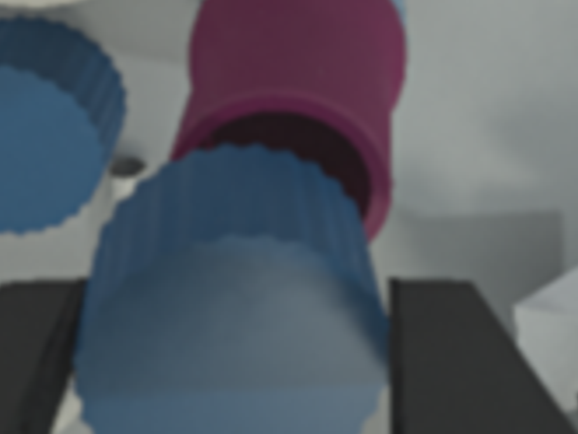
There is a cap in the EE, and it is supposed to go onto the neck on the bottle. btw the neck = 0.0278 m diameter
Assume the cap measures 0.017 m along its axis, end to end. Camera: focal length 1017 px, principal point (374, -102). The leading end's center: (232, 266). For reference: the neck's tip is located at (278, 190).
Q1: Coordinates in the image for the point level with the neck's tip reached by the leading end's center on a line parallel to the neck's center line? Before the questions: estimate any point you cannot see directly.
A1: (238, 234)
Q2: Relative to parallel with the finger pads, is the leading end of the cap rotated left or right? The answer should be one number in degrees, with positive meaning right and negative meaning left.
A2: -9
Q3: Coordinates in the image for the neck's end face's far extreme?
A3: (263, 278)
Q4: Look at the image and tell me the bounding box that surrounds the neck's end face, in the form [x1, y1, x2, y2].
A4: [168, 96, 387, 279]
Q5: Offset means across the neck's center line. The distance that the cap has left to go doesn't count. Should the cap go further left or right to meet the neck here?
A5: right
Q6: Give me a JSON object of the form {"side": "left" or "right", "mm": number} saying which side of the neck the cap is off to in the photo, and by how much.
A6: {"side": "left", "mm": 3.9}
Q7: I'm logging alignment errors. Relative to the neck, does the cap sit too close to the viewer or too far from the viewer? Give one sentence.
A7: It sits too far from the viewer.
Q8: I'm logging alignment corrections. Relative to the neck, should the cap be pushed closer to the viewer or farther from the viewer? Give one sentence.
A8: It should be pushed closer to the viewer.
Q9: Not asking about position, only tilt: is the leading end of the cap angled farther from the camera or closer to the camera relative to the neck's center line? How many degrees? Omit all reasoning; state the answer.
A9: Farther, 5 degrees
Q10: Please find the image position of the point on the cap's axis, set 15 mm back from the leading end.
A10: (235, 357)
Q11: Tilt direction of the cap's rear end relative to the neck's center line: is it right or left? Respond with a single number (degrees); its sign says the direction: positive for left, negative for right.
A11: -8
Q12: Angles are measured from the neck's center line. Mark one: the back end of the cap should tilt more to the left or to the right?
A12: left
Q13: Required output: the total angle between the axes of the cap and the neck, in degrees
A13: 10 degrees
